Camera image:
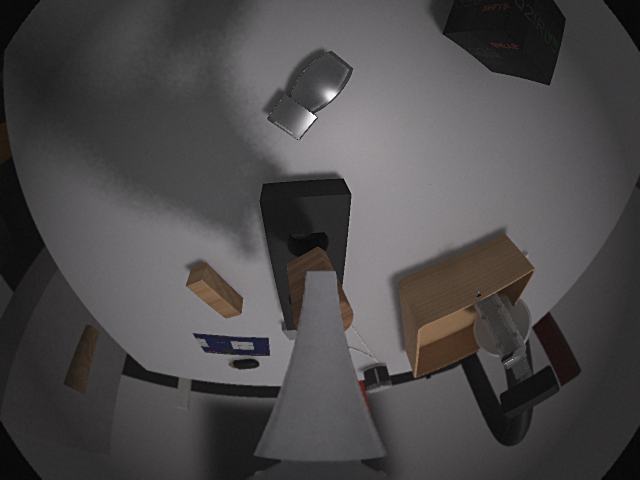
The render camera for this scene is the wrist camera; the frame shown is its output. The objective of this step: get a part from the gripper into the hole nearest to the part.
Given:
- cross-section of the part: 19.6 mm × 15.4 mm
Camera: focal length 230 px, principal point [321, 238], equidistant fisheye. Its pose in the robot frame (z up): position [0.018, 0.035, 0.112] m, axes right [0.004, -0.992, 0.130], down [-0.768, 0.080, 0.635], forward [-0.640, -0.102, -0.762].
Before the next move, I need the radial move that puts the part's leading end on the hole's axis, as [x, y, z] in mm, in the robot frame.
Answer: [-5.5, -1.5, 0.0]
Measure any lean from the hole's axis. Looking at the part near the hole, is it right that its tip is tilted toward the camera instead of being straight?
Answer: No
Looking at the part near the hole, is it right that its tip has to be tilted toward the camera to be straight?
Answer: Yes
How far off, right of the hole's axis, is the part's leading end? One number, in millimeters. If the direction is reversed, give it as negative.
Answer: -1.2
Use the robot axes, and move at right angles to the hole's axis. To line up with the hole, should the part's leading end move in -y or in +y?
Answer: -y
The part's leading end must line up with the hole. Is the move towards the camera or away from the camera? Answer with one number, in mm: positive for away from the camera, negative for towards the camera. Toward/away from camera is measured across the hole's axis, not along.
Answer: 5.6
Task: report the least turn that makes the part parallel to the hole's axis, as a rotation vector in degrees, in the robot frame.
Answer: [-4, -16, 0]
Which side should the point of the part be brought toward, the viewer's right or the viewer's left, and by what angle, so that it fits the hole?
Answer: The viewer's right, 5°
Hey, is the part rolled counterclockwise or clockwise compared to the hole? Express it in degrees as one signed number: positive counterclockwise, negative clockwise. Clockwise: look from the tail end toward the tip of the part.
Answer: 25
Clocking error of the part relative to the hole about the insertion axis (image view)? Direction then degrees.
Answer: CCW 25 deg
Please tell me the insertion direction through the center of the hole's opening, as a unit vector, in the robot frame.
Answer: [0.00, 0.00, -1.00]
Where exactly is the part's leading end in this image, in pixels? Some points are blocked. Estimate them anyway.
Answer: [307, 263]
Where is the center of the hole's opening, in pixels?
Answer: [307, 244]
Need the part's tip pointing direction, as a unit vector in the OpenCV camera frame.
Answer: [-0.19, -0.40, 0.90]
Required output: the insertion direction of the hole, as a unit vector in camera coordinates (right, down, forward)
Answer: [-0.13, -0.63, 0.76]
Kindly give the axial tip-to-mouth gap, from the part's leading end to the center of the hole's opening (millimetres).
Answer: 20.1 mm
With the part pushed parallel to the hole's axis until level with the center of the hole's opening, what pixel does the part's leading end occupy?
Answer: [304, 236]
